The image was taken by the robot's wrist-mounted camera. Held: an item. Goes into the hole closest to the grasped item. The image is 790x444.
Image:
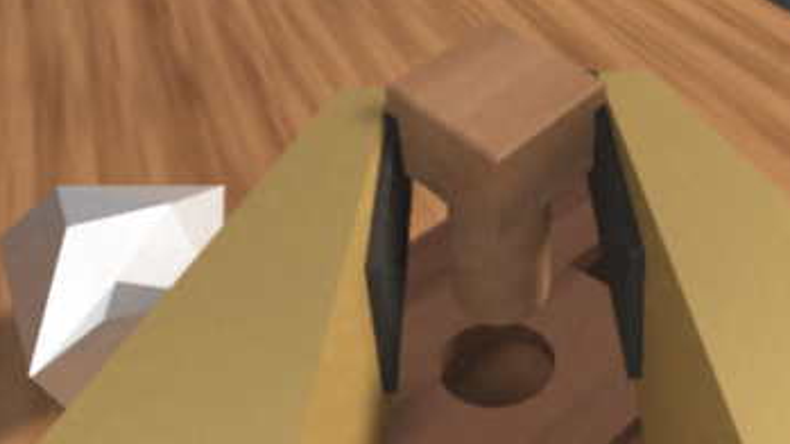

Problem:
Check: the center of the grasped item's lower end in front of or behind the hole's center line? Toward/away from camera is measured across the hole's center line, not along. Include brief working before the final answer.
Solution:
Bottom at [500, 292], hole at [496, 362]
Gap along the axis ≈ 9.9 mm
Pushed straight in, it lands at [504, 344]
Its miss has a component of 16.8 px away from the viewer
Scale that way ≈ 4.99 px/mm
Offset = 16.8 / 4.99 = 3.4 mm
So: behind
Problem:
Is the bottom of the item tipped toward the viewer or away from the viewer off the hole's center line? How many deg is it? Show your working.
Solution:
If it were straight, the item would be seen about 49° from end-on
It's seen about 38° from end-on
Its top leans 49 - 38 = 11° toward the viewer, so its bottom points away from the viewer
So: away, 11°
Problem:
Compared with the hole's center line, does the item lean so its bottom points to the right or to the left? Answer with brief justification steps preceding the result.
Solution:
Bottom at [500, 292]
30 mm back along its center line: [496, 136]
If it were straight, that would be at [487, 109]
The difference has a component of 7.1 px to the right
At about 8.08 px/mm, that's 7.1 / 8.08 = 0.9 mm
Its top leans asin(0.9 / 30) = 2° that way, so its bottom points to the left
So: left
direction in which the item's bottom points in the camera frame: [0.03, 0.76, 0.65]
